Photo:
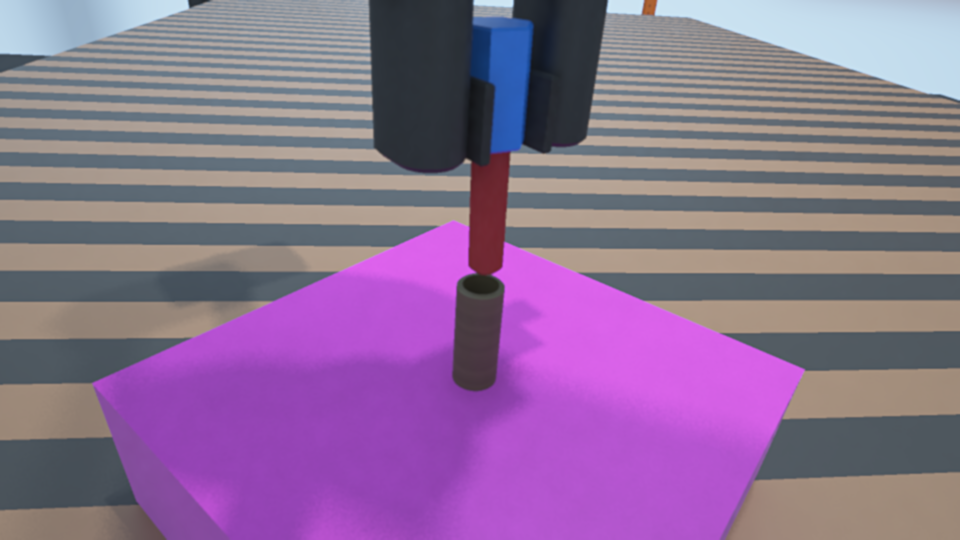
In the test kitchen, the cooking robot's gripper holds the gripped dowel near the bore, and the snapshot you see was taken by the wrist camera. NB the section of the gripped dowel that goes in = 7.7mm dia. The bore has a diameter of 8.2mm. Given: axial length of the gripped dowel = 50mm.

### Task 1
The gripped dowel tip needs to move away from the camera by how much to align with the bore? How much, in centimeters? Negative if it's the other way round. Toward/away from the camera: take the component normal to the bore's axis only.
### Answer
-0.24

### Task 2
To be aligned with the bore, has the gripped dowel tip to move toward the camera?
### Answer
yes

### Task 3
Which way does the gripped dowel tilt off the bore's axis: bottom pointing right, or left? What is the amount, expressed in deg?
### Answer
1° right

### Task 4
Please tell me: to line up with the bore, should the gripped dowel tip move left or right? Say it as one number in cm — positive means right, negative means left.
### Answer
-0.07

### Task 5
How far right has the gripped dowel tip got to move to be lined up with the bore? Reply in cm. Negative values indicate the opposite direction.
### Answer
-0.07

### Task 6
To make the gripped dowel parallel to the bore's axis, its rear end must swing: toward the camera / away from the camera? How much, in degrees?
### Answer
2° away

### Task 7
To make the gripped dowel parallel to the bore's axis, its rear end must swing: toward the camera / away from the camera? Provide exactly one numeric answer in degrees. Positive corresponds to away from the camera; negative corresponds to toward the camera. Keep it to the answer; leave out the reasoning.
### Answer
2
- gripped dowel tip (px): [485, 268]
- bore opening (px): [480, 284]
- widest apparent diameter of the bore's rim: 37 px
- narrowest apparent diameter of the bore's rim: 20 px
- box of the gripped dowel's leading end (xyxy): [472, 262, 497, 275]
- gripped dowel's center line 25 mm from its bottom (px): [490, 160]
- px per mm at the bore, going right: 4.6
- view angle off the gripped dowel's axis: 58°
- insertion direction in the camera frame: [-0.06, 0.86, 0.51]
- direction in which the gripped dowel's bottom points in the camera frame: [-0.04, 0.84, 0.54]
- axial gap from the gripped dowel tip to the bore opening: 0.27 cm
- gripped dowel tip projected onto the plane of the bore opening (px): [484, 278]
